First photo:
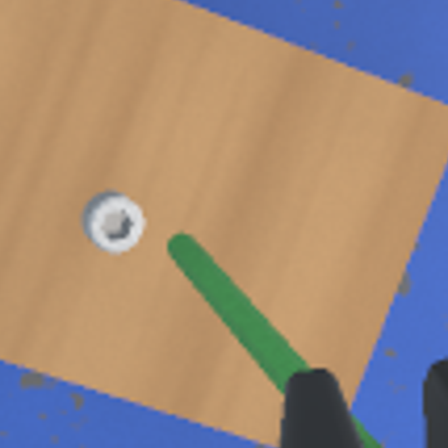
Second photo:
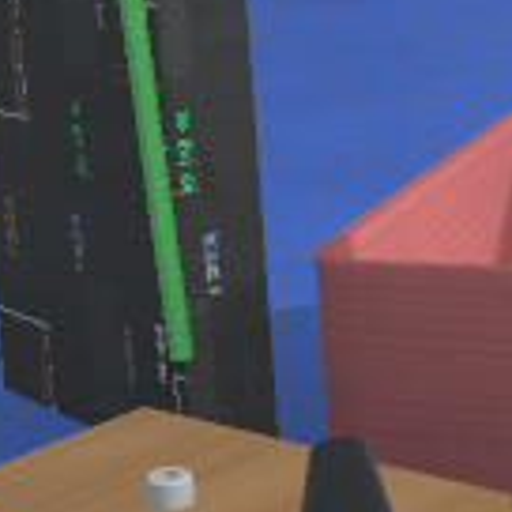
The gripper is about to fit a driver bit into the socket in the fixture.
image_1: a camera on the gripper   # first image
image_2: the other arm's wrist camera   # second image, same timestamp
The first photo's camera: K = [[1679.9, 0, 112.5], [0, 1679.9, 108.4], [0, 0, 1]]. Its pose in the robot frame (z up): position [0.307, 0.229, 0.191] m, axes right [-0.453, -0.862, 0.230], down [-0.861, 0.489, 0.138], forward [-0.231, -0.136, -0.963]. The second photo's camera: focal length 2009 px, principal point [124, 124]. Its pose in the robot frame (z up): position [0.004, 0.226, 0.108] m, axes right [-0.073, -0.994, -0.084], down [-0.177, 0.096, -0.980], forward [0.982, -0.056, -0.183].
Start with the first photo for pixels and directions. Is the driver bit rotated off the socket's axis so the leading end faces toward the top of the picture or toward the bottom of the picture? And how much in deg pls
3.1 deg up

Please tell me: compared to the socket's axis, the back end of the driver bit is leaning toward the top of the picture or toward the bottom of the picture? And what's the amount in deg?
3.1 deg down

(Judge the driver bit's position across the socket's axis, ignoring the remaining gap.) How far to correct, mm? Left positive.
2.9 mm

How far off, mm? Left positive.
-2.9 mm

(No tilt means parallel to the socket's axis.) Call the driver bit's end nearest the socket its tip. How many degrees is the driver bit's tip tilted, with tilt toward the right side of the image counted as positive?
2.2°

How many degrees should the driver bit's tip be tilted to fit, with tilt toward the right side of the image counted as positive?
-2.2°

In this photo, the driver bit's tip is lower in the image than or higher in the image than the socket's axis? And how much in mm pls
1.1 mm higher

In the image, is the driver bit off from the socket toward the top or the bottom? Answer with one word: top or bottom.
top
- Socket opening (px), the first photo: [116, 225]
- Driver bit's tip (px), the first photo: [180, 245]
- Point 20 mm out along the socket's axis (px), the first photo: [164, 267]
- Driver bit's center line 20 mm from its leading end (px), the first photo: [231, 305]
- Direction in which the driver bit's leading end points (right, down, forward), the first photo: [-0.19, -0.19, 0.96]
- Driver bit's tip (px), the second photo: [182, 358]
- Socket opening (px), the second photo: [168, 474]
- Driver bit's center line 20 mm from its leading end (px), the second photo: [161, 209]
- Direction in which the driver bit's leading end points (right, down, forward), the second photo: [0.14, 0.97, 0.21]
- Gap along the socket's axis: 15.7 mm
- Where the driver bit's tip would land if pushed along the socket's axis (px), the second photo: [191, 473]
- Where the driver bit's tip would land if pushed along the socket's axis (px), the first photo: [142, 214]

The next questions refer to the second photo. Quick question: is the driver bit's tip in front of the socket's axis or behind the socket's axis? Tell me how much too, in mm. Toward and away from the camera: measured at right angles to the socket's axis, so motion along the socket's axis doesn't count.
0.2 mm in front
